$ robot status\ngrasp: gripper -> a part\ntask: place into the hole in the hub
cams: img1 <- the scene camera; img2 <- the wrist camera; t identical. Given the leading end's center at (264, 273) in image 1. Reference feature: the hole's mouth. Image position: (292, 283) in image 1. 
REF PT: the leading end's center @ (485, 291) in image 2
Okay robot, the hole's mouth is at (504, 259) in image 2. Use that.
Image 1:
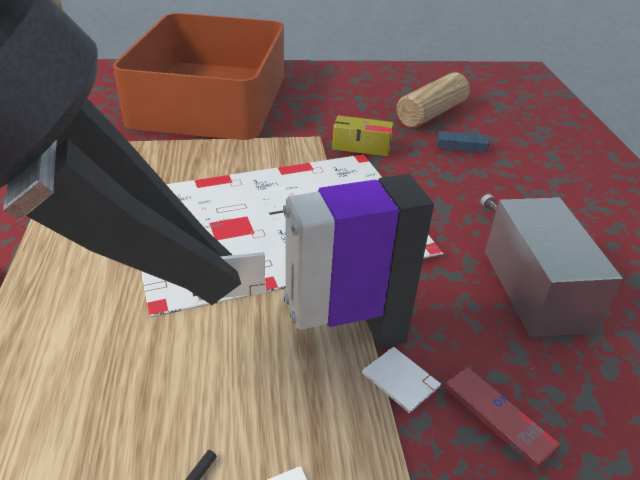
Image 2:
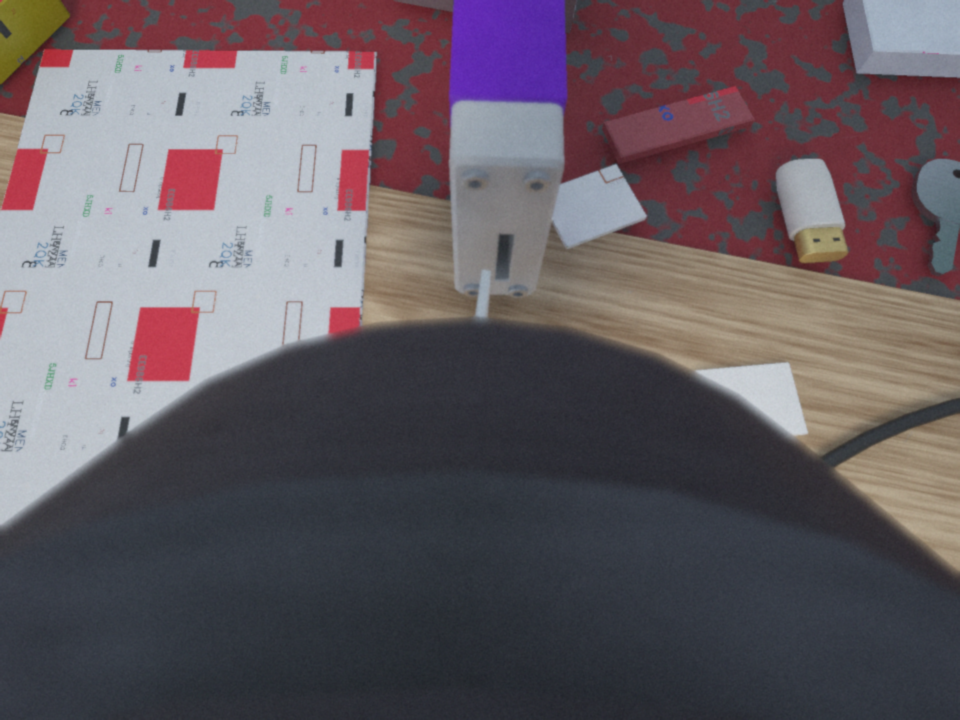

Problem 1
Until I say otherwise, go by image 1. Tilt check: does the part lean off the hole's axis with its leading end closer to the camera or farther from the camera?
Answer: Closer

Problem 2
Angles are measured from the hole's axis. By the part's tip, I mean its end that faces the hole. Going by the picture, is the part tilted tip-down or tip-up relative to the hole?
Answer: tip-down

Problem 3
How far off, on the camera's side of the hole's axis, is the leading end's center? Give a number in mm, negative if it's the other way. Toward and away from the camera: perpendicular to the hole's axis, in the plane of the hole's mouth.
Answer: -0.2
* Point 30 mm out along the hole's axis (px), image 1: (229, 294)
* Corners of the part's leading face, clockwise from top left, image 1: (264, 252), (264, 255), (265, 293), (264, 290)
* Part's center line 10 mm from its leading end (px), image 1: (243, 275)
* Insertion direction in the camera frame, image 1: [0.95, -0.16, 0.27]
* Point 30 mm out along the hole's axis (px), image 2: (502, 365)
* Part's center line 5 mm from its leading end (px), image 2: (482, 309)
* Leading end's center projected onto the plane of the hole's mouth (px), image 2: (486, 249)
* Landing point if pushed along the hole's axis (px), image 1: (289, 268)

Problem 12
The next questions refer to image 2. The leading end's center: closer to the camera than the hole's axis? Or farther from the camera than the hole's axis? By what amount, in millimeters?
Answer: 5.2 mm closer

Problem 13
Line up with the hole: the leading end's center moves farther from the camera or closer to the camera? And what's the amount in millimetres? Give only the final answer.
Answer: 5.2 mm farther
